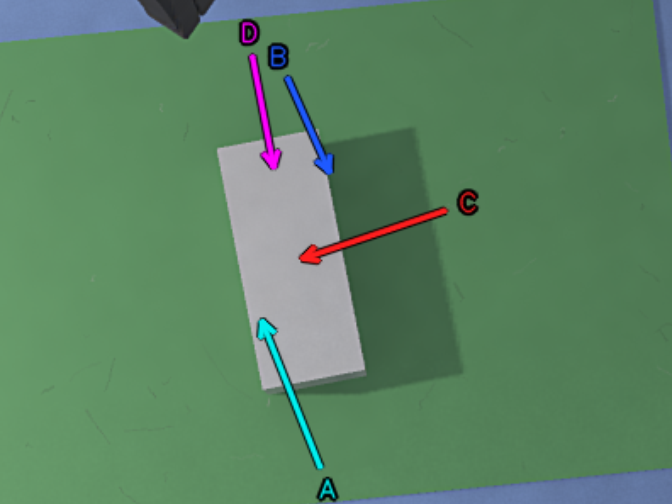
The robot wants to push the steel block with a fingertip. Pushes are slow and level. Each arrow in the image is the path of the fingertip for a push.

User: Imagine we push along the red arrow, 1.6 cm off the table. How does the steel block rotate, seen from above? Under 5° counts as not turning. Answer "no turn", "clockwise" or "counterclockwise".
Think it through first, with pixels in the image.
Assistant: The push goes from (444, 210) to (303, 258).
In the image, it goes mostly left.
The center of mass is at (292, 263).
The push's line passes through the center of mass.
Pushing left, through the center of mass, slides it with almost no turn.
Answer: no turn
